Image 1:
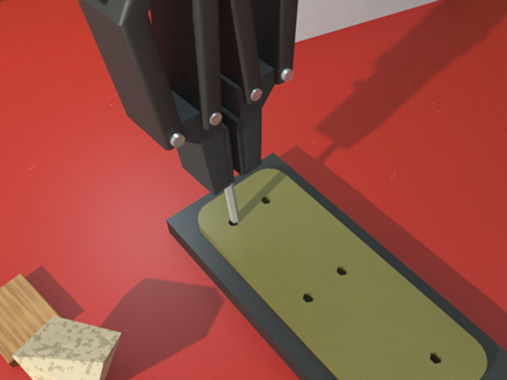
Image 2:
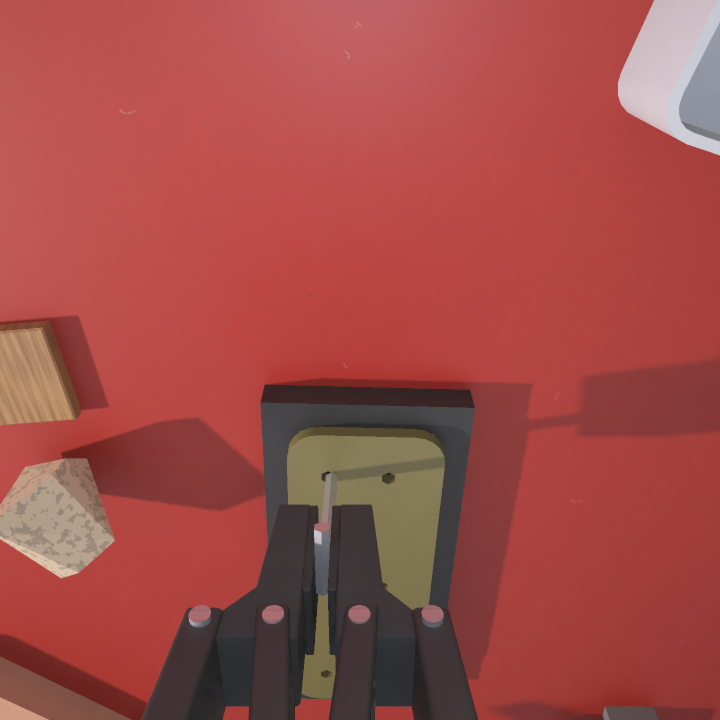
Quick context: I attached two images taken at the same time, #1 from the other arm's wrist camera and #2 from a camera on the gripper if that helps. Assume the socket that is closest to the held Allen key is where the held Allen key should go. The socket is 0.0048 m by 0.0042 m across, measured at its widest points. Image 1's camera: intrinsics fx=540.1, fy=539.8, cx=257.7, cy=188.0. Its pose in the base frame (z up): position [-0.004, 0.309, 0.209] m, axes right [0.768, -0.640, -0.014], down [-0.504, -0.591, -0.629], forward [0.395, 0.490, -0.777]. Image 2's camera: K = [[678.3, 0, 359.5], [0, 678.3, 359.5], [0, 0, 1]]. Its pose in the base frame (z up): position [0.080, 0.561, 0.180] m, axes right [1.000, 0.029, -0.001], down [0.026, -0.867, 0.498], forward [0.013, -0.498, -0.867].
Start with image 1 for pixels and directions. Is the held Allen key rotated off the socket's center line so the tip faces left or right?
right

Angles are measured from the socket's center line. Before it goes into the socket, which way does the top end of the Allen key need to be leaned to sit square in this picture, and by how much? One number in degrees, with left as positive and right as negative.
-4°

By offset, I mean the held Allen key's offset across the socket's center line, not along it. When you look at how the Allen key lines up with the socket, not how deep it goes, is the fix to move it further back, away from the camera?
No

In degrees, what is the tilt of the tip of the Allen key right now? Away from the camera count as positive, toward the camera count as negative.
-6°

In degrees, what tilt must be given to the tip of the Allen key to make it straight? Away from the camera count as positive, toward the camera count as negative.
+6°

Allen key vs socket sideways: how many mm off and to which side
0.9 mm, right

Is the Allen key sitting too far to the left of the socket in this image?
No
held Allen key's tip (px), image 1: [235, 220]
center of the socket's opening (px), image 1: [233, 222]
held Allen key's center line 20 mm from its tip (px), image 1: [229, 188]
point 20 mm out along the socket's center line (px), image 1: [231, 194]
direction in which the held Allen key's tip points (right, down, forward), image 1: [0.10, 0.70, 0.71]
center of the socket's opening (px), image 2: [327, 477]
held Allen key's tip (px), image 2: [331, 477]
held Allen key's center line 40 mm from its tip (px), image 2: [324, 562]
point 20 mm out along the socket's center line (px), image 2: [324, 522]
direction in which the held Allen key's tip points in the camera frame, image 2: [0.01, -0.38, 0.92]
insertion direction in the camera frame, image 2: [0.00, -0.50, 0.87]
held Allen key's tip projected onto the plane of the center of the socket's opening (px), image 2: [331, 476]
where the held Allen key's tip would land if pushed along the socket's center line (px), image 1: [235, 220]
